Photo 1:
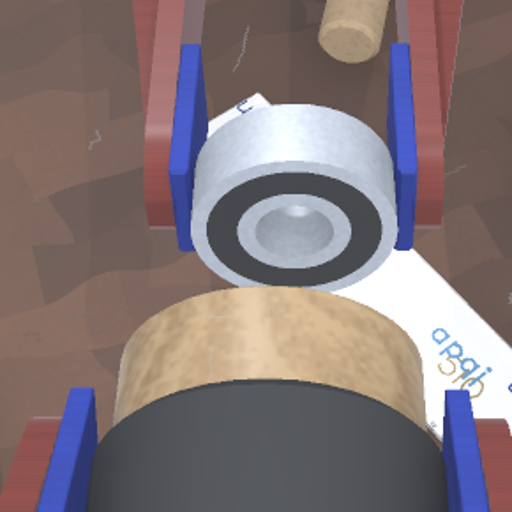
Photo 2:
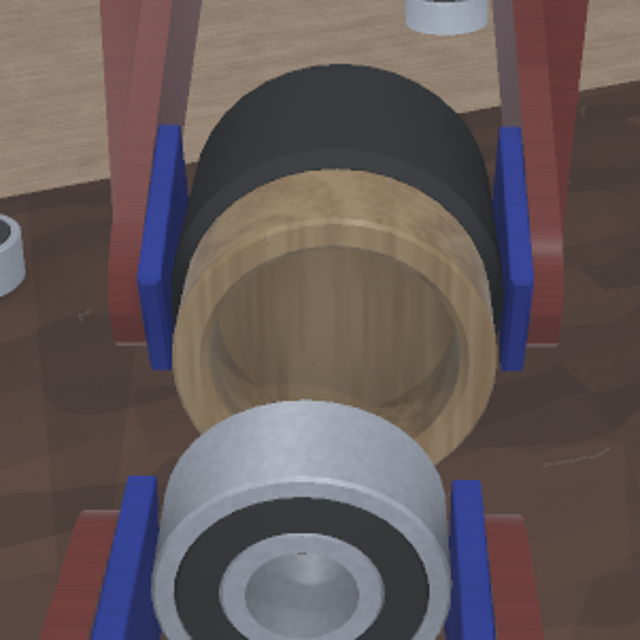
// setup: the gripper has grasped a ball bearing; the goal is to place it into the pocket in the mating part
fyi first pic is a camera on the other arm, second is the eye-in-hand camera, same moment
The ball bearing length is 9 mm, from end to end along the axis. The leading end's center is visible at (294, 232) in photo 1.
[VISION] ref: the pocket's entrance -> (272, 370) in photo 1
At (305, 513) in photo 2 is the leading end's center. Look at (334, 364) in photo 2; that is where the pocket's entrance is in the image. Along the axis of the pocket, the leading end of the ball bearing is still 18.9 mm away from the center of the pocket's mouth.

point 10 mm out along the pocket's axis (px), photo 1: (274, 287)
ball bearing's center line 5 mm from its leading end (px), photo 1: (294, 199)
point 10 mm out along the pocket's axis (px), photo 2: (331, 428)
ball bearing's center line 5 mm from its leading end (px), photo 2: (303, 557)
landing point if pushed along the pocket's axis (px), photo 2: (313, 381)
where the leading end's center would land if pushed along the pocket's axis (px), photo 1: (291, 380)

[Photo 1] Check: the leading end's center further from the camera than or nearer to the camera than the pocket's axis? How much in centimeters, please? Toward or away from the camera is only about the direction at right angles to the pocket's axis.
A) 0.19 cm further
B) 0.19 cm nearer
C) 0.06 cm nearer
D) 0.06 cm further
A

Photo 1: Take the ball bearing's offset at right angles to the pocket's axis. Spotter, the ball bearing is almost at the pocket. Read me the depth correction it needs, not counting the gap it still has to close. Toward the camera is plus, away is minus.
+1.9 mm

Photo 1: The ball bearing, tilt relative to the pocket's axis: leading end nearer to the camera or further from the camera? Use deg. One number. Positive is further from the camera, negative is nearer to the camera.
-4

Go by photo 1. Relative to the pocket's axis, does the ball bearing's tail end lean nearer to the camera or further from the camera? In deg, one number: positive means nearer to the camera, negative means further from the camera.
-4
